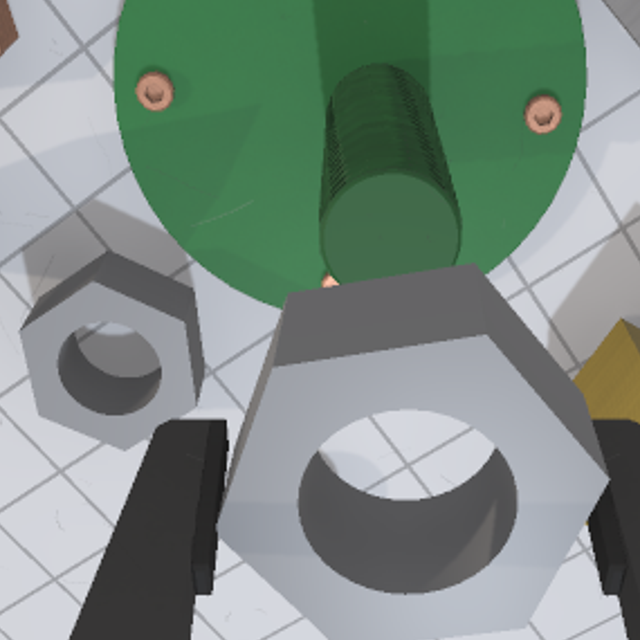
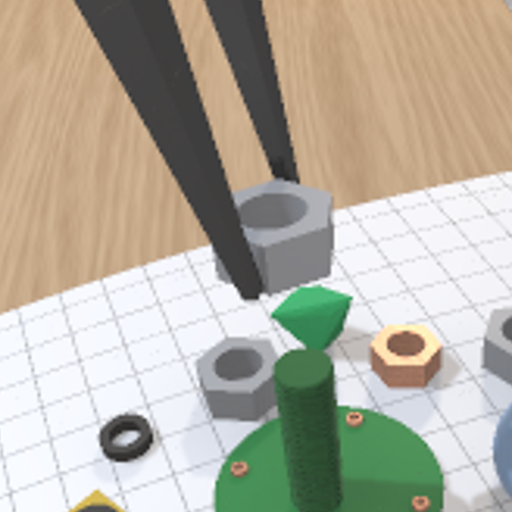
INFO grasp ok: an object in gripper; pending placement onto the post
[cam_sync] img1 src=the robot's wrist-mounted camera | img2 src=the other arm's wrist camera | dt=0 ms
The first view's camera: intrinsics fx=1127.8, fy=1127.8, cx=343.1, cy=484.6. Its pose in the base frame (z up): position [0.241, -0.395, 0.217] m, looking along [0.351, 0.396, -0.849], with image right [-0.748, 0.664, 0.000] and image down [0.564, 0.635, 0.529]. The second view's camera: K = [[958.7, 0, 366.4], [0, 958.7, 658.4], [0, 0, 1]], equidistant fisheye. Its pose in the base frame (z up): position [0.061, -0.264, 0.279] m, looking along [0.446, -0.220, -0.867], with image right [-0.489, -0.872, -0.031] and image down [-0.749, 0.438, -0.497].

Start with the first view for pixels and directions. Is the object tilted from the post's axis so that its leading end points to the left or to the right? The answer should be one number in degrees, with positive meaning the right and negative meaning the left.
2
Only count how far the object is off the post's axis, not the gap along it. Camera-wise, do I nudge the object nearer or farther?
nearer
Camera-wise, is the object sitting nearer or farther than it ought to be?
farther
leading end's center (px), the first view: [405, 418]
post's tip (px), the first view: [391, 240]
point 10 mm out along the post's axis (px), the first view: [393, 267]
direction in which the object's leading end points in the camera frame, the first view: [0.04, -0.53, 0.85]
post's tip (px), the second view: [303, 366]
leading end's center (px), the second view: [276, 259]
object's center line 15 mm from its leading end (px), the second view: [272, 216]
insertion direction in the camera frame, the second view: [0.03, 0.50, 0.87]
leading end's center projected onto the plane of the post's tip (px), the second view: [289, 365]
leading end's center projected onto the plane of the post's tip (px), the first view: [391, 270]
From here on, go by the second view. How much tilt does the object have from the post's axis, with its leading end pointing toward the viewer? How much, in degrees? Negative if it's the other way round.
2
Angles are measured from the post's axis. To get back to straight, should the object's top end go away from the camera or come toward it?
Toward
